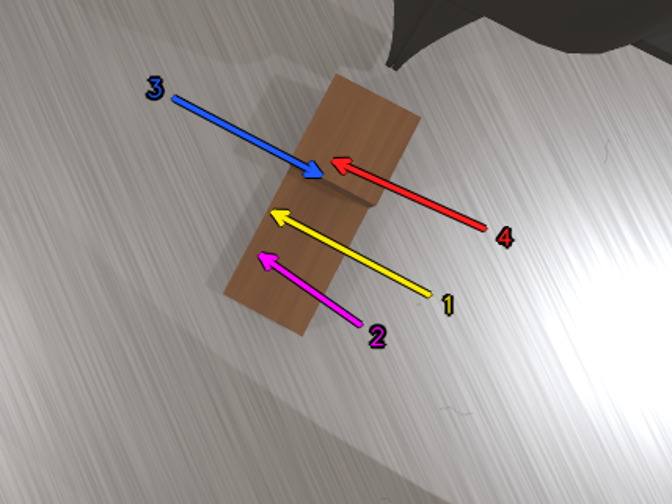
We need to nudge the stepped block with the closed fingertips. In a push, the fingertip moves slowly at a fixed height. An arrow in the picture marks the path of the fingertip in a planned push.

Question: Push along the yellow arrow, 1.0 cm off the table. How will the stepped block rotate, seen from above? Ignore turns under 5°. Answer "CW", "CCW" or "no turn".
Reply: CW
